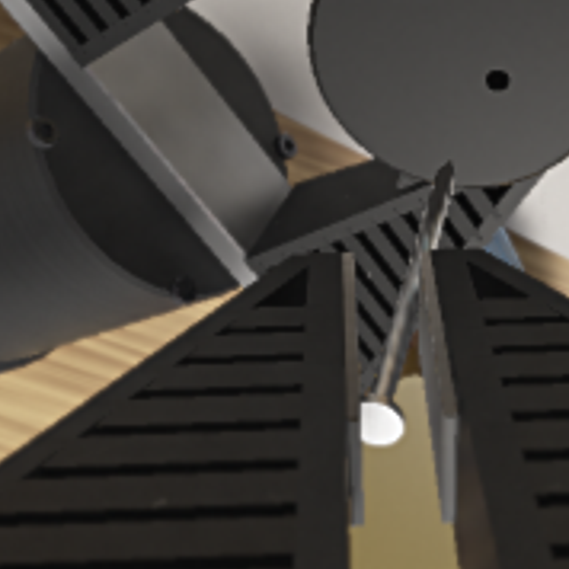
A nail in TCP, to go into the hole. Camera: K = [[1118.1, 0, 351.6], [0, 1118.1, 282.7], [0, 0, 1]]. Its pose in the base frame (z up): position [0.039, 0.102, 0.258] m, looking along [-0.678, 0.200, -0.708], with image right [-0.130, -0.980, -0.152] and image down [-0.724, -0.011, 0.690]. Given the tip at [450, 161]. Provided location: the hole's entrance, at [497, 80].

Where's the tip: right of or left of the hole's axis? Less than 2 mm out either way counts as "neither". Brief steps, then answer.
Tip at [450, 161], hole at [497, 80]
Gap along the axis ≈ 20.8 mm
Pushed straight in, it lands at [476, 72]
Its miss has a component of 23.2 px left
Scale that way ≈ 8.21 px/mm
Offset = 23.2 / 8.21 = 2.8 mm
=> Left

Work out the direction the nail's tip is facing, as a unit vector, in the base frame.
[-0.11, -0.05, -0.99]

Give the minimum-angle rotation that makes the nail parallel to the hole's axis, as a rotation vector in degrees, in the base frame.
[0, 0, 0]

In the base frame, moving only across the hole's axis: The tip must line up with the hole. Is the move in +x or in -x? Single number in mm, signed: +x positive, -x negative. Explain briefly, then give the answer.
Move right ≈ 2.8 mm, along [-0.27, -0.96, 0.08]
Move away from the camera ≈ 0.3 mm, along [-0.96, 0.28, 0.09]
x: 2.8 × -0.27 + 0.3 × -0.96 = -1.0 mm
=> -1.0

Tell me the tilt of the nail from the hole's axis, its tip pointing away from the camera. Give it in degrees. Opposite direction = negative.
0

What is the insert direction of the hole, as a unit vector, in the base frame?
[-0.11, -0.05, -0.99]

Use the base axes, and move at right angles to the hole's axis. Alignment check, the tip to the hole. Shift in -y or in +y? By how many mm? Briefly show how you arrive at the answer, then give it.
Move right ≈ 2.8 mm, along [-0.27, -0.96, 0.08]
Move away from the camera ≈ 0.3 mm, along [-0.96, 0.28, 0.09]
y: 2.8 × -0.96 + 0.3 × 0.28 = -2.6 mm
=> -y, 2.6 mm

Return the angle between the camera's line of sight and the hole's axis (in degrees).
28 degrees

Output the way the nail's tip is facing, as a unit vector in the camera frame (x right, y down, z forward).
[0.22, -0.60, 0.77]

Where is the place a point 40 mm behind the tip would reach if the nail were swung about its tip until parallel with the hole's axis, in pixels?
[374, 419]
